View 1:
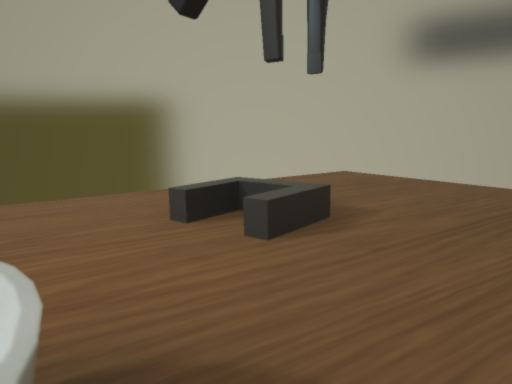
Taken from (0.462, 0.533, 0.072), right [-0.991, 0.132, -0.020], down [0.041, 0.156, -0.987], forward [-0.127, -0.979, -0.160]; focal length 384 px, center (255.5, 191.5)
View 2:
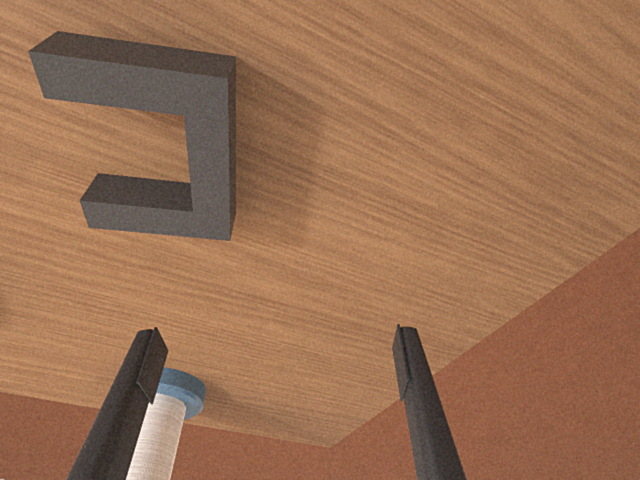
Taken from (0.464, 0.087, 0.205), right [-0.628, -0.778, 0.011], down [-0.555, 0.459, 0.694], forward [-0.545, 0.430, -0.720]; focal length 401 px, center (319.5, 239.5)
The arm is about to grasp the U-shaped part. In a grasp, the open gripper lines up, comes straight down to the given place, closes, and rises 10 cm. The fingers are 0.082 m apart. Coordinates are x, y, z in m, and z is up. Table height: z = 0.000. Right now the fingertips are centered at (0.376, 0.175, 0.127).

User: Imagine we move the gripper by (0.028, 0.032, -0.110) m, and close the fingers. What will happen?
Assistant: It's held firmly, and lifts cleanly.

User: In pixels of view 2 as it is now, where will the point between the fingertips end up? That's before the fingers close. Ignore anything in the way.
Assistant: (214, 161)

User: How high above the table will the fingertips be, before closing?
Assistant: 0.016 m
